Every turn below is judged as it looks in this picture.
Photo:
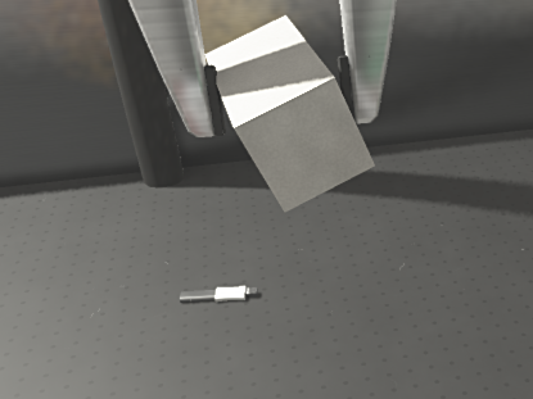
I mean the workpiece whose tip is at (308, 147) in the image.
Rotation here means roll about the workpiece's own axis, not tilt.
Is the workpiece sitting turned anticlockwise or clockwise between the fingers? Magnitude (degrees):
19 degrees anticlockwise
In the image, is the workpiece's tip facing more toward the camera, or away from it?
toward
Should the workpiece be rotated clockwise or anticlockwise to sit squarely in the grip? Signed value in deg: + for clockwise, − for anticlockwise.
19
